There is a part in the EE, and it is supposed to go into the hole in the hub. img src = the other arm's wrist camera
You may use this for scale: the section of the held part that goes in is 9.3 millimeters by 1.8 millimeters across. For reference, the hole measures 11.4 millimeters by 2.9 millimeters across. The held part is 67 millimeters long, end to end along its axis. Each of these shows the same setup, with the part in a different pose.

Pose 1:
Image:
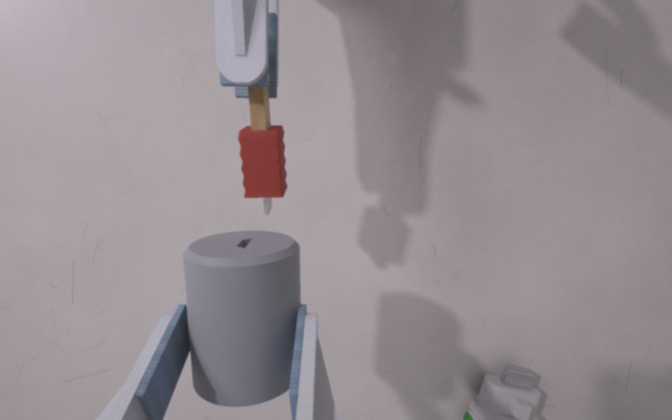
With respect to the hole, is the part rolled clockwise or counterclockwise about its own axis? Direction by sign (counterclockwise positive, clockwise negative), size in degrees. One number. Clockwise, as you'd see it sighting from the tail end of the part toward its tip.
0
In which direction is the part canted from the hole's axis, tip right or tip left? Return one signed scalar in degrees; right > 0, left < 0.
+3
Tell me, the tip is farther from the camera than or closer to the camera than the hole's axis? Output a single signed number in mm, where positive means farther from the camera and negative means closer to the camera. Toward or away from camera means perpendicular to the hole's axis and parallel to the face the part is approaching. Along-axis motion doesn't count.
+32.3
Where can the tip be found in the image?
[268, 211]
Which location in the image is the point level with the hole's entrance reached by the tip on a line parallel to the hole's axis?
[268, 220]
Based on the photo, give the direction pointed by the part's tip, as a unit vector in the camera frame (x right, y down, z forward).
[0.01, 0.94, 0.35]

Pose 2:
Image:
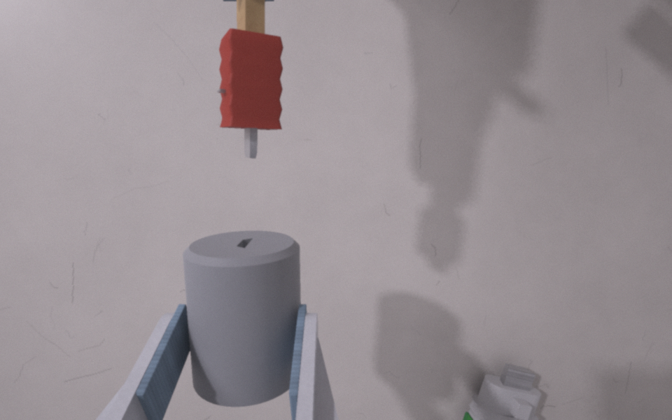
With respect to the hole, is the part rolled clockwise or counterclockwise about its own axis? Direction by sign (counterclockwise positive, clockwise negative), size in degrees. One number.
+26
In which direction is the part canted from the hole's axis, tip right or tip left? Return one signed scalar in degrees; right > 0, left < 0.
-2
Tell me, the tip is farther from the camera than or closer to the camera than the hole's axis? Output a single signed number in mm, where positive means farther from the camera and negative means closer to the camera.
-2.8
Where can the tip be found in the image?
[250, 157]
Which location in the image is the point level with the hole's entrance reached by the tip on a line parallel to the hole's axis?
[253, 244]
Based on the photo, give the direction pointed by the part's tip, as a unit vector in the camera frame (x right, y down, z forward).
[-0.04, 0.98, 0.17]

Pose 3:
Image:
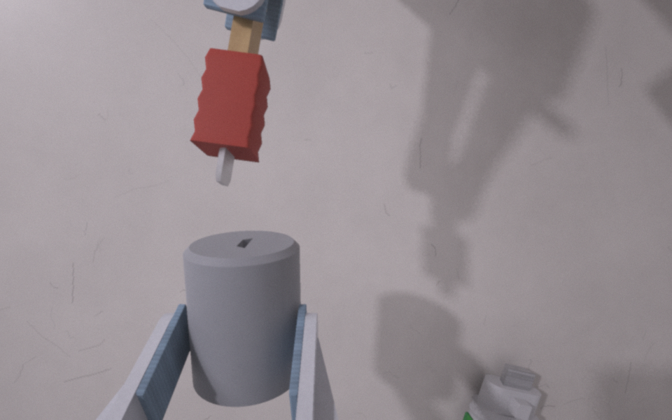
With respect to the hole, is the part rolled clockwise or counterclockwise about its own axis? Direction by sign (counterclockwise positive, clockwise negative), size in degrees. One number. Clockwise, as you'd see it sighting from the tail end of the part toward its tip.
+1
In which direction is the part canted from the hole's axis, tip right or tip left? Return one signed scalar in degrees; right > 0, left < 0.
-12
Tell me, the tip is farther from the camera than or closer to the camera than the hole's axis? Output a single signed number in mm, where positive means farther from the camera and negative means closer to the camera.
-14.9
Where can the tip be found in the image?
[221, 183]
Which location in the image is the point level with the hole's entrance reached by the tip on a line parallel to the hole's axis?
[225, 258]
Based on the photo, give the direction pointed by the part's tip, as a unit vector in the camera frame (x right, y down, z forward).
[-0.13, 0.98, -0.13]
